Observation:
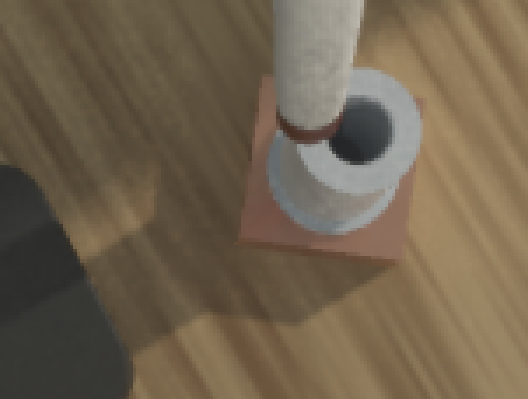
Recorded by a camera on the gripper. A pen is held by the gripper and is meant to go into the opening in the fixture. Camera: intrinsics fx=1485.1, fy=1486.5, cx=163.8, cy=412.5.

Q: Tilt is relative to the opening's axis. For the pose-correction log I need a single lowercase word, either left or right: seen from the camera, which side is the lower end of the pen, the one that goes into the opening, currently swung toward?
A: right
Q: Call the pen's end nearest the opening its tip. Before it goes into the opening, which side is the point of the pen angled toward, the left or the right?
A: It's angled toward the right.
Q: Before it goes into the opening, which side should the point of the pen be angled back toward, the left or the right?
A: It should be angled back toward the left.
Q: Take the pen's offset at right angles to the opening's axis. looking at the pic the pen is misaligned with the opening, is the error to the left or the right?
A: to the left
